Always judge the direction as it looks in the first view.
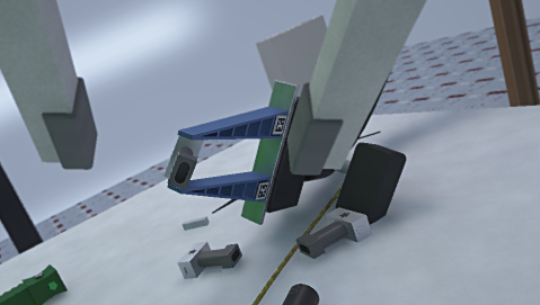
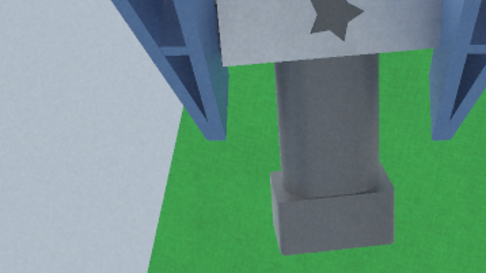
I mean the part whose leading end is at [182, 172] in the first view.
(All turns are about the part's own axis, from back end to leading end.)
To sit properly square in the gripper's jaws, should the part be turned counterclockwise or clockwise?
Counterclockwise
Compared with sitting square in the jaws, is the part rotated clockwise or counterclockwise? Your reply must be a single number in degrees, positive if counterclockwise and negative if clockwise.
-10
